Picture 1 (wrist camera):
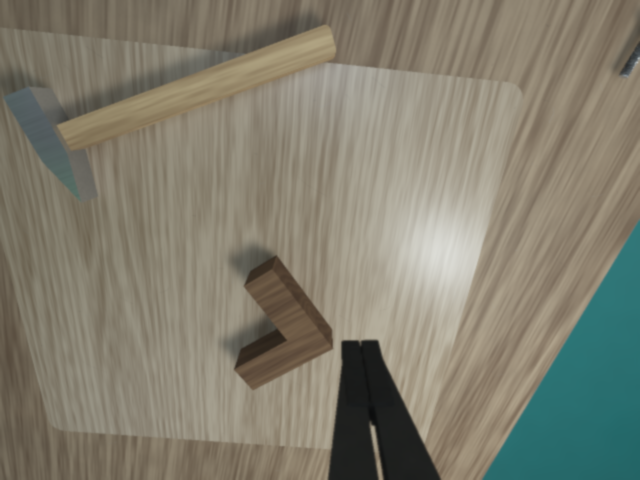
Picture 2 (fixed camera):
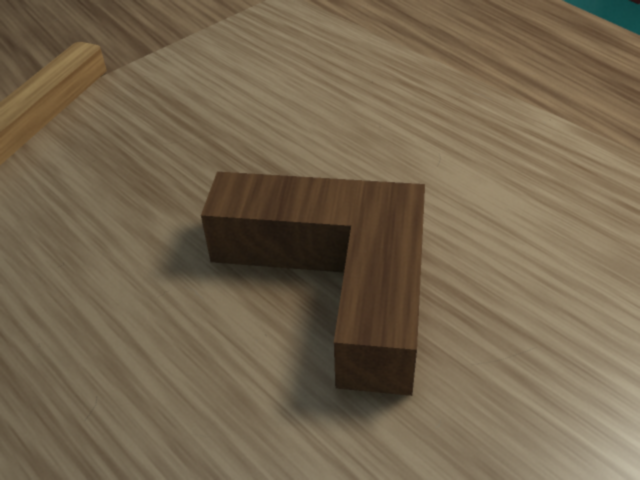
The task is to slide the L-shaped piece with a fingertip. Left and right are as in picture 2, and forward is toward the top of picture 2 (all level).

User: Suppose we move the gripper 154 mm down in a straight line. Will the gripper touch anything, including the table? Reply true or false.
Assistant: false
